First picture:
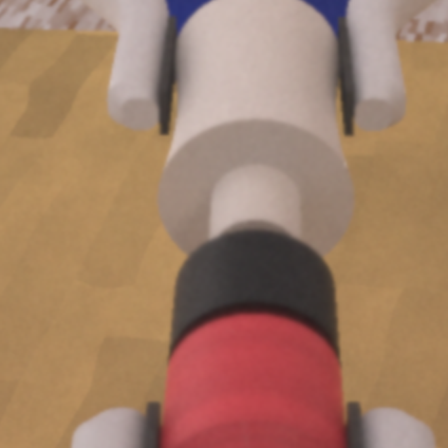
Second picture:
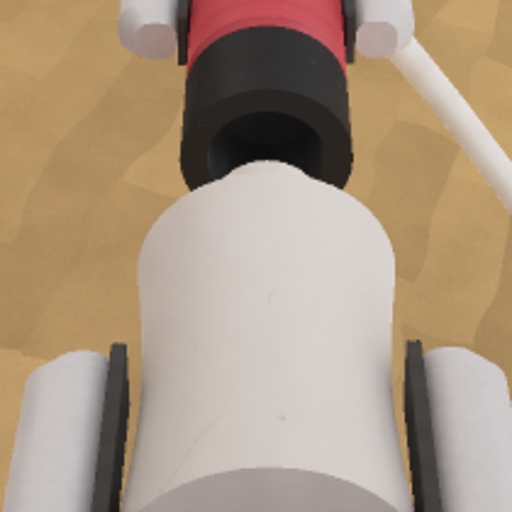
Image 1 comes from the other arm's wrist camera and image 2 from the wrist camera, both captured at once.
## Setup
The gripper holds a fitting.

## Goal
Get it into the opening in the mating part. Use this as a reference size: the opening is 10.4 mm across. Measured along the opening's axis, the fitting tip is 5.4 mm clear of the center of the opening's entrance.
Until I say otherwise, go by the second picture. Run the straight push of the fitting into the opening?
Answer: Yes. It's lined up and straight, so push it straight in.
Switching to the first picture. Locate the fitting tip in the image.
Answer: (255, 255)
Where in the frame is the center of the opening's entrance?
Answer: (255, 293)
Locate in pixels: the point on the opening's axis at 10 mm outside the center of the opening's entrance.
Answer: (255, 225)
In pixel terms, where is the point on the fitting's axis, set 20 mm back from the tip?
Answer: (256, 136)
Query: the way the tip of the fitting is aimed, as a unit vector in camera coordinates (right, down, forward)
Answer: [-0.01, 0.43, -0.90]
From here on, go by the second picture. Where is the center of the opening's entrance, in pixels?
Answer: (266, 159)
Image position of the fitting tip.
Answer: (266, 201)
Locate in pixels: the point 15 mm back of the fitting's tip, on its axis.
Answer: (266, 336)
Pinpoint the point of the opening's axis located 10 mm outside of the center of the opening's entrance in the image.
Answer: (266, 239)
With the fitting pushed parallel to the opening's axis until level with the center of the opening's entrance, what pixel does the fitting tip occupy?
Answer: (266, 159)
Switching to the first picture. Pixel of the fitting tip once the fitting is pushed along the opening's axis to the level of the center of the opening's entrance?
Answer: (255, 293)
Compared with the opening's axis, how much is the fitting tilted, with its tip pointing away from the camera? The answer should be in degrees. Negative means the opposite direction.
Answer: 0.0
